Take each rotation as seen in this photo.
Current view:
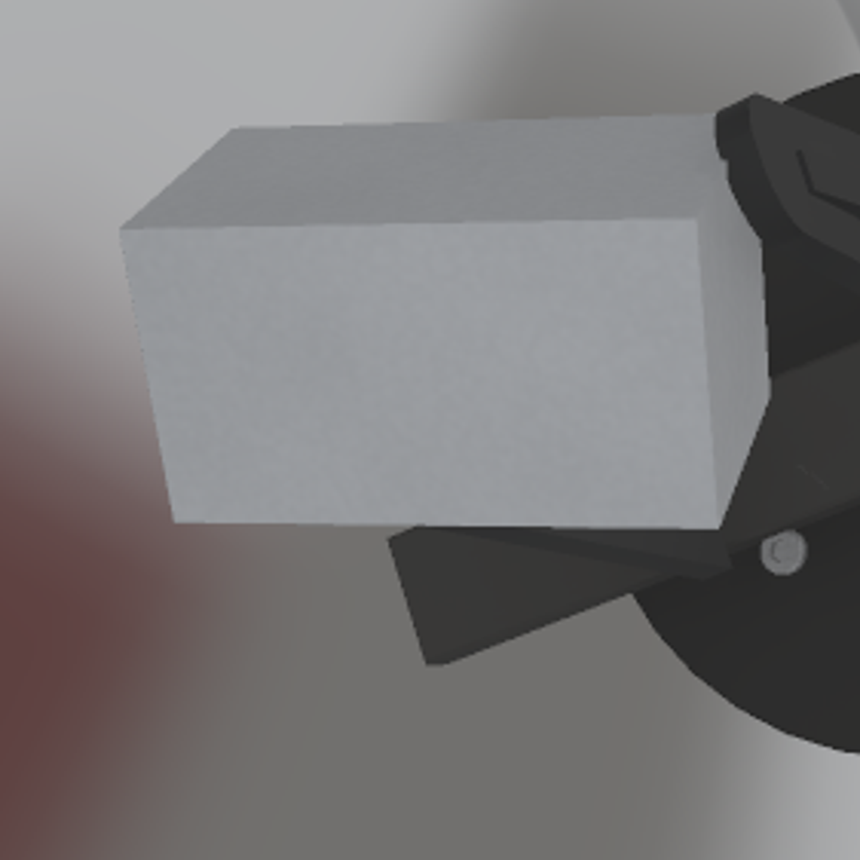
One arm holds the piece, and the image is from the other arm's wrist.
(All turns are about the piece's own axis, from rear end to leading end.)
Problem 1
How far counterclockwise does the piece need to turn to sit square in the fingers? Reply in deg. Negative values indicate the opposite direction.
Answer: +23

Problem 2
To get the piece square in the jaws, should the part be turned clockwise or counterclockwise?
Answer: Counterclockwise
